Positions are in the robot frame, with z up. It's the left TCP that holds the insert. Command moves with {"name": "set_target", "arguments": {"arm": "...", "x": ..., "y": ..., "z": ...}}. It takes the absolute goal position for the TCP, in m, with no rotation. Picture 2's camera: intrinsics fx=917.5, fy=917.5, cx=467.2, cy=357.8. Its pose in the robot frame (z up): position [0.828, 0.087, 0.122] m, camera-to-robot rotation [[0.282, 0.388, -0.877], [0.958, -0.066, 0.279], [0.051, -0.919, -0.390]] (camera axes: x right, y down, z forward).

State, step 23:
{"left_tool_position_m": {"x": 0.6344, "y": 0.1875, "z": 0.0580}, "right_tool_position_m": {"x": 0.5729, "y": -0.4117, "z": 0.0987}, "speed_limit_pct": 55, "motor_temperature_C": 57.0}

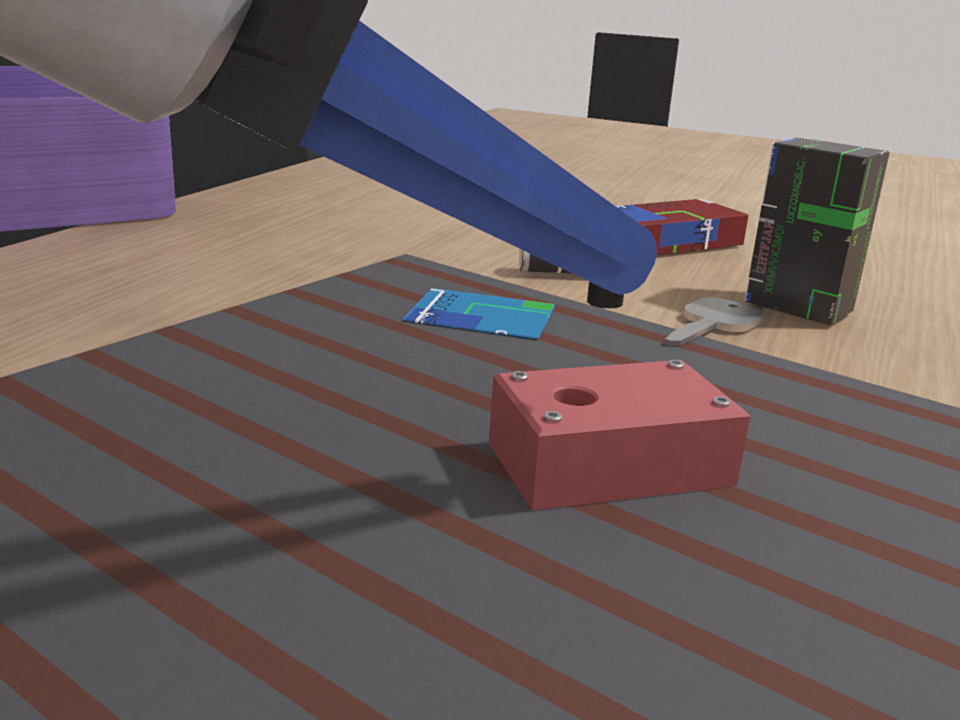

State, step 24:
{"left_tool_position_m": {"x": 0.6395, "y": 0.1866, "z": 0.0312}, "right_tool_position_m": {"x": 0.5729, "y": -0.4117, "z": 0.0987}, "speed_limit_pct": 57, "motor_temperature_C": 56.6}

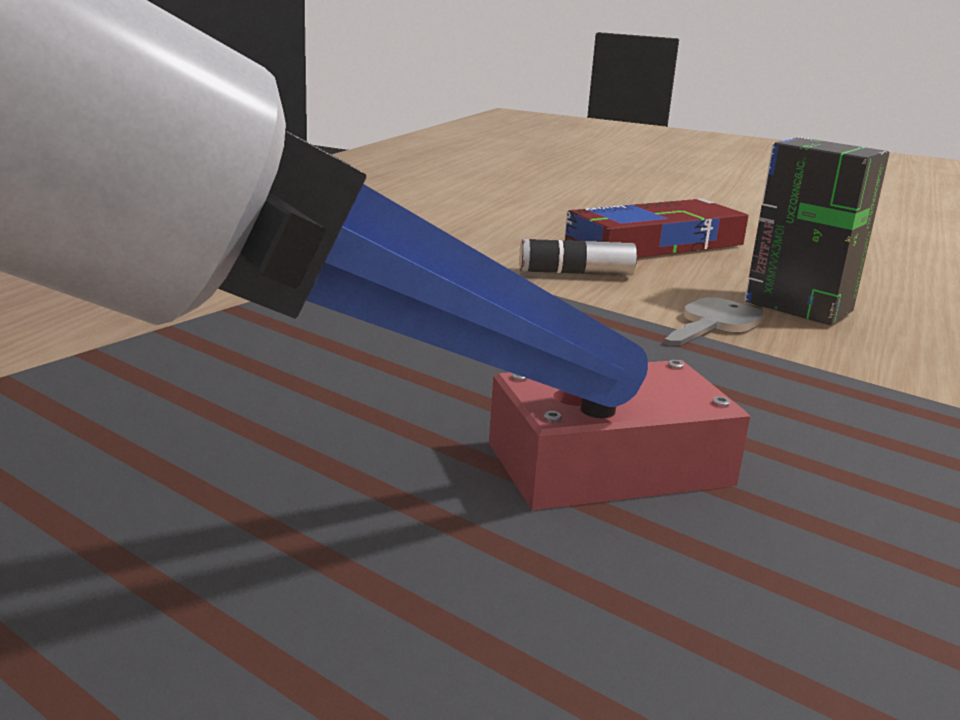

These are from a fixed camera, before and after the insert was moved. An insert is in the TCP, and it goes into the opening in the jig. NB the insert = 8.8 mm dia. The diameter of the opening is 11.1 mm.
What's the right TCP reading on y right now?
-0.4117 m
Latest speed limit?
57%
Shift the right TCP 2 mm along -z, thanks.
{"name": "set_target", "arguments": {"arm": "right", "x": 0.5729, "y": -0.4117, "z": 0.0967}}
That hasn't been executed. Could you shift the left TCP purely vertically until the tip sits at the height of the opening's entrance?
{"name": "set_target", "arguments": {"arm": "left", "x": 0.6395, "y": 0.1866, "z": 0.0310}}
